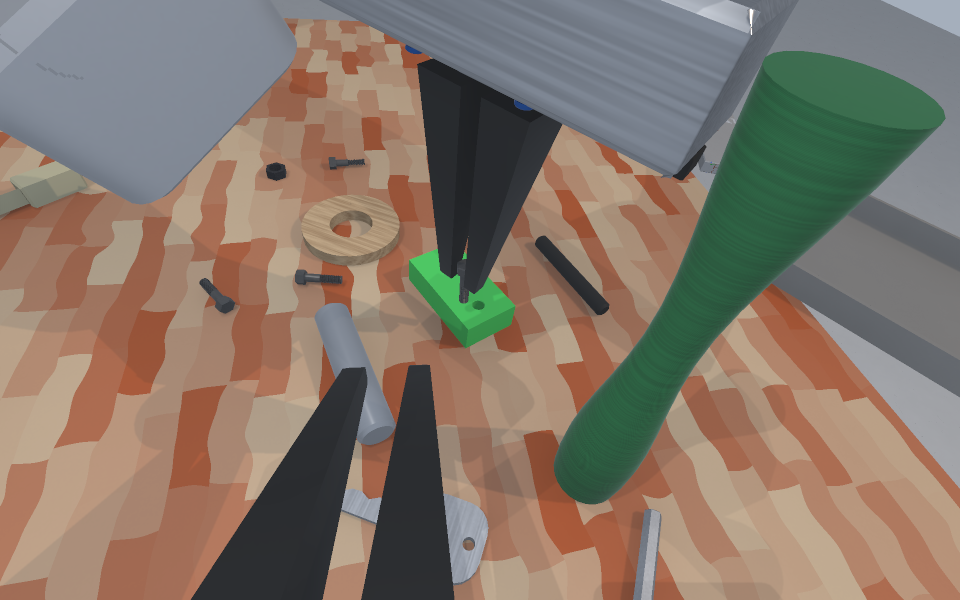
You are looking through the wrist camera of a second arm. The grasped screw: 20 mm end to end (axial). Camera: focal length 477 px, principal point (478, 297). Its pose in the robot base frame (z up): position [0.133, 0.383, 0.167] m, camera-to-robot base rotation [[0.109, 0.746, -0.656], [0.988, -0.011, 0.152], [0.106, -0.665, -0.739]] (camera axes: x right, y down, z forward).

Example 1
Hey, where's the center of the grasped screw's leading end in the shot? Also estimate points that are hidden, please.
(463, 300)

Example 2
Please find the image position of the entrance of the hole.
(478, 304)

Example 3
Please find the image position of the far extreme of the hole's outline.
(478, 300)

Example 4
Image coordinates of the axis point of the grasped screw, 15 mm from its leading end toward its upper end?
(465, 274)

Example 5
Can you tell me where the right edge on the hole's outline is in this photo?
(484, 305)

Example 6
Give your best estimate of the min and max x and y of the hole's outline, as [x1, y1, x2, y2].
[472, 300, 484, 309]

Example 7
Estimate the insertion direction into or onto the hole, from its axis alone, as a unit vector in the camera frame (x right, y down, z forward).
[-0.11, 0.67, 0.74]

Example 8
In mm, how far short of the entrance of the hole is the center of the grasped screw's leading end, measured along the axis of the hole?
7.3 mm

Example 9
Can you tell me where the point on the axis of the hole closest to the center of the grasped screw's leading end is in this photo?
(480, 293)

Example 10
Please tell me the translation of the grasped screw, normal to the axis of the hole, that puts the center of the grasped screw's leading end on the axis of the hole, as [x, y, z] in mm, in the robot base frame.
[-3.8, 7.2, 0.0]

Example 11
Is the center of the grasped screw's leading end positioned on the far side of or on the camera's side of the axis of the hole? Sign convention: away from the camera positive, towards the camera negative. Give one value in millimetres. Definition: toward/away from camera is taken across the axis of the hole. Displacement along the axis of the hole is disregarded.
-5.2

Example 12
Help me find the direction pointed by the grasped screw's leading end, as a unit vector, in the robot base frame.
[0.02, 0.04, -1.00]

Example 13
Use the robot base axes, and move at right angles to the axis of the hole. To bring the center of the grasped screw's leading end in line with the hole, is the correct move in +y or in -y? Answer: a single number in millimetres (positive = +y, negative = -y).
7.2
